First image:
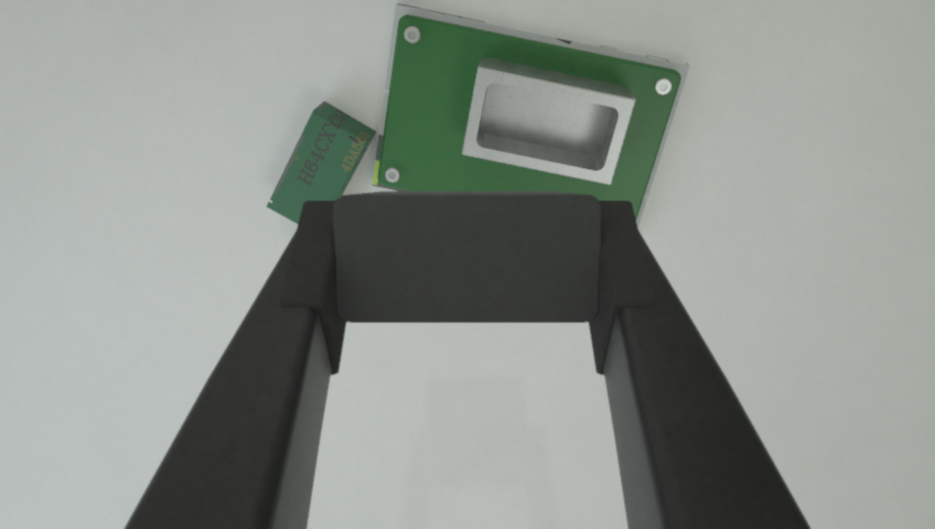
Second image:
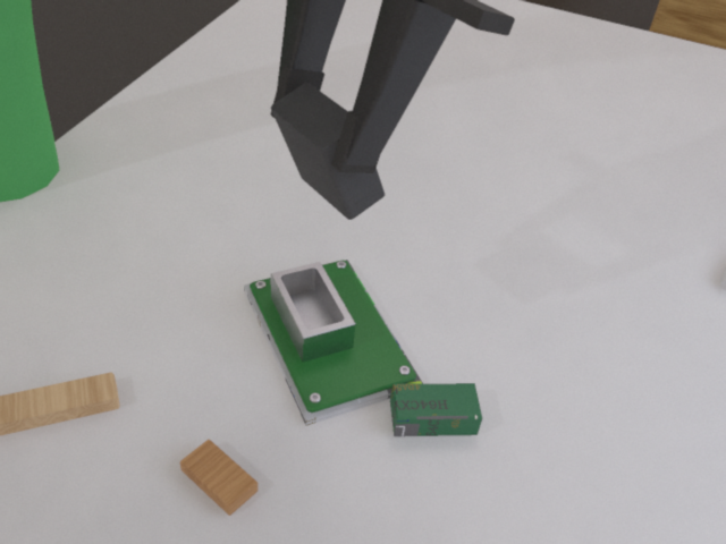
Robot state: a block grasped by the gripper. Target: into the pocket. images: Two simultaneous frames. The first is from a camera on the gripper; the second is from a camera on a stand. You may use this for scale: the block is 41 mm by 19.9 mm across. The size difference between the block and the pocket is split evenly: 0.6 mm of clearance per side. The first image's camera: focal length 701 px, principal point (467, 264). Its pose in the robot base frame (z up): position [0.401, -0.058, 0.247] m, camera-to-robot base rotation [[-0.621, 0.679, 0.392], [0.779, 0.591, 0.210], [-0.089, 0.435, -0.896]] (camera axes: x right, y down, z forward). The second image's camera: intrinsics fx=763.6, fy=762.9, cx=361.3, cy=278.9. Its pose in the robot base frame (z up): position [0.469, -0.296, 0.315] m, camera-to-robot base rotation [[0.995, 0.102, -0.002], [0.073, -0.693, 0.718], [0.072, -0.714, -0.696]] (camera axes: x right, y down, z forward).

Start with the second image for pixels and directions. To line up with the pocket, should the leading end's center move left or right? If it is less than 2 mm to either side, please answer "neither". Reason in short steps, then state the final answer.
Leading end at (342, 185), pocket at (311, 297)
Gap along the axis ≈ 84.3 mm
Pushed straight in, it lands at (333, 317)
Its miss has a component of 22.2 px right
Scale that way ≈ 1.93 px/mm
Offset = 22.2 / 1.93 = 11.5 mm
Answer: left
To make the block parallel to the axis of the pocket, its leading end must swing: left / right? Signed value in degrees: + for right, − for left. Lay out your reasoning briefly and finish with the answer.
Leading end at (342, 185)
30 mm back along its center line: (321, 134)
If it were straight, that would be at (345, 127)
The difference has a component of 23.6 px left
At about 2.46 px/mm, that's 23.6 / 2.46 = 9.6 mm
Its rear end leans asin(9.6 / 30) = 19° that way, so its leading end points right
Answer: -19
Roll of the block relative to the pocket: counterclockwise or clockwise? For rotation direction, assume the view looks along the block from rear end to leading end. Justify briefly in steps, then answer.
Across its leading end, its midline runs from (323, 198) to (359, 173)
Matched to the pocket, that would run from (321, 196) to (362, 175)
So it's rolled about 11° counterclockwise
Answer: counterclockwise
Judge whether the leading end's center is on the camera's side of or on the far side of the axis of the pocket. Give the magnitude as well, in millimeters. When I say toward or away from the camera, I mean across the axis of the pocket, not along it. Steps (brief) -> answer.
The second image: leading end at (342, 185), pocket at (311, 297)
The first image: leading end at (467, 238), pocket at (546, 127)
Let g be the gap along the axis, d the offset away from the second image's camera, and s the offset to the right in the second image
s ≈ 11.5 mm
In the second image it looks 49.1 mm out along the axis: 0.7 g + 0.72 d - 0.01 s = 49.1
In the first image it looks -17.6 mm across the axis (right is positive): 0.77 d - 0.64 s = -17.6
Solving: g = 84.0 mm, d = -13.3 mm
Answer: camera's side, 13.3 mm
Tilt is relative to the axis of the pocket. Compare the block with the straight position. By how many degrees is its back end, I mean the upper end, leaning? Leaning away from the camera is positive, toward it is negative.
-7°
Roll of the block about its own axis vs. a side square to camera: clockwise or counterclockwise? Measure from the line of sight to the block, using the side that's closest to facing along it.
counterclockwise
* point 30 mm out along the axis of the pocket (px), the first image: (547, 156)
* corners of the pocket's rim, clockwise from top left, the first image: (487, 81), (621, 108), (602, 172), (474, 146)
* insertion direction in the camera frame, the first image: [0.09, -0.43, 0.90]
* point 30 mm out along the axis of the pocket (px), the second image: (313, 255)
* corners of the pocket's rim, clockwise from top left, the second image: (279, 275), (315, 266), (346, 320), (307, 331)
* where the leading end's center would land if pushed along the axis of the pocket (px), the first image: (491, 132)
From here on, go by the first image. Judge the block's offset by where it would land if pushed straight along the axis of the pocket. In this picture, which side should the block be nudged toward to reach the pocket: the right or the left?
It should be nudged toward the right.
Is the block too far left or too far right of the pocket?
left
